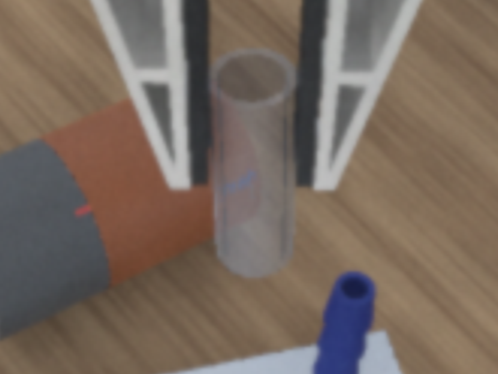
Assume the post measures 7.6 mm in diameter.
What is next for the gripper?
Swing the grasped part's top 5° right and 5° closer to the camera, pivoting on its bottom. Move the grasped part 14.4 mm right and 2.9 mm farther from the camera. Then guide it straight on.
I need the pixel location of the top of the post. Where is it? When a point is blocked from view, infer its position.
[354, 288]
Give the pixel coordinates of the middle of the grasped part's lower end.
[254, 250]
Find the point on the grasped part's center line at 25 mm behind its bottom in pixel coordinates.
[252, 89]
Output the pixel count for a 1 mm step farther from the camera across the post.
5.8
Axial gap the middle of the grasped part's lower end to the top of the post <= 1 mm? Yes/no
No
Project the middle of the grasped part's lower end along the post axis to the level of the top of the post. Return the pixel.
[251, 288]
